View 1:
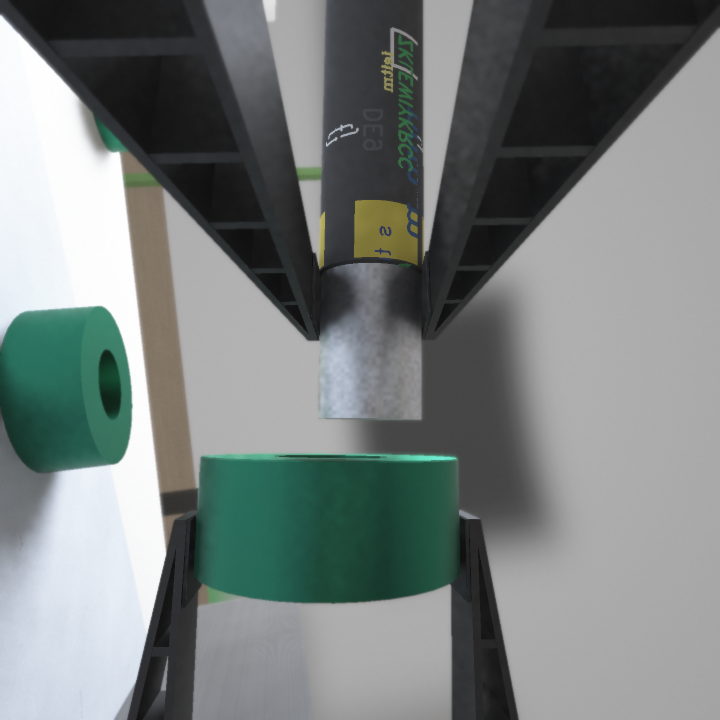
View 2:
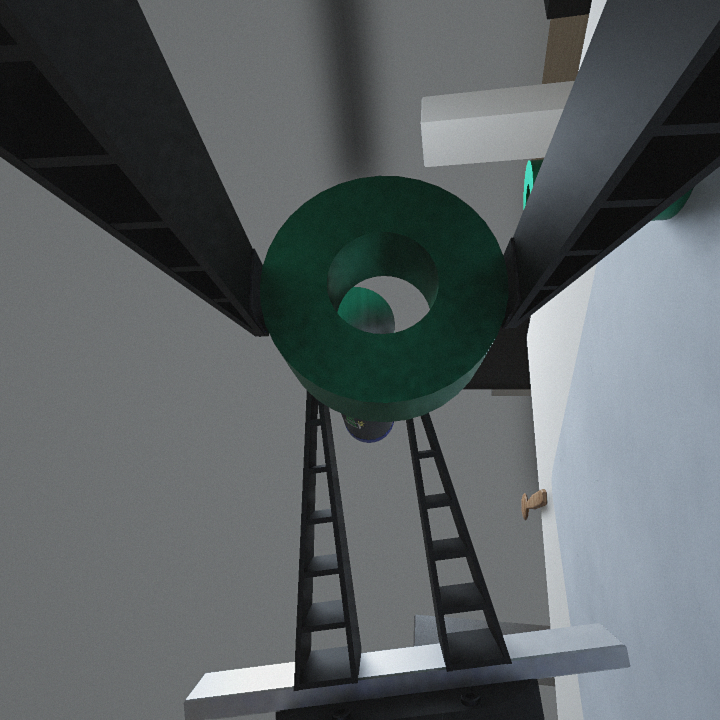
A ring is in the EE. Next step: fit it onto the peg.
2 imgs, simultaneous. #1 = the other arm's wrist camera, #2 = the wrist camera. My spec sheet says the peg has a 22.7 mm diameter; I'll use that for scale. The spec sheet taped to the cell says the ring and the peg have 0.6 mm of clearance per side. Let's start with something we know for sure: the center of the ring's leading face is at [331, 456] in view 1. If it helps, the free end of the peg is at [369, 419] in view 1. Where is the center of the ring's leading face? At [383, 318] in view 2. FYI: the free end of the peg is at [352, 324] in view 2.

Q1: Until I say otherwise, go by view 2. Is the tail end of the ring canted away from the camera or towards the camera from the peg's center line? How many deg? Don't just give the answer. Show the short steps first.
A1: If it were straight, the ring would be seen about 23° from end-on
It's seen about 22° from end-on
Its tail end leans 23 - 22 = 1° towards the camera, so its leading end points away from the camera
=> towards, 1 deg
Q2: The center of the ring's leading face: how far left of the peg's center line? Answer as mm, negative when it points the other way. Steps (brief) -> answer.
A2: Leading end at [383, 318], peg at [352, 324]
Gap along the axis ≈ 8.1 mm
Pushed straight on, it lands at [384, 330]
Its miss has a component of 30.3 px right
Scale that way ≈ 3.71 px/mm
Offset = 30.3 / 3.71 = 8.2 mm
=> -8.2
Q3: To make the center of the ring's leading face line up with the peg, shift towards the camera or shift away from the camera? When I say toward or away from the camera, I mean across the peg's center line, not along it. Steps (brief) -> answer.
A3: View 2: leading end at [383, 318], peg at [352, 324]
View 1: leading end at [331, 456], peg at [369, 419]
Let g be the gap along the axis, d the offset away from view 2's camera, and s the offset to the right in view 2
s ≈ 8.2 mm
In view 2 it looks 0.0 mm out along the axis: 0.39 g + 0.92 d - 0.07 s = 0.0
In view 1 it looks 8.0 mm out along the axis: 1.0 g + 0.02 d = 8.0
Solving: g = 8.1 mm, d = -2.8 mm
=> away
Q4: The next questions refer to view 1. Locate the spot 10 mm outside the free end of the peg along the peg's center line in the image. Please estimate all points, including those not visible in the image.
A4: [368, 465]
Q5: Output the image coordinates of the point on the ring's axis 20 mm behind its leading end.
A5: [329, 555]
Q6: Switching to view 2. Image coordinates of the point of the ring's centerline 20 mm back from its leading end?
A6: [382, 284]
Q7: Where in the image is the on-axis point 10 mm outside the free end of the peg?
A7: [350, 309]
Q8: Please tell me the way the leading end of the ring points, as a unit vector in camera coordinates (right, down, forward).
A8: [0.06, 0.29, 0.95]
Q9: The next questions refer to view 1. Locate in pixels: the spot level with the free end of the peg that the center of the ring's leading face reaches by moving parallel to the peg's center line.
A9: [331, 418]
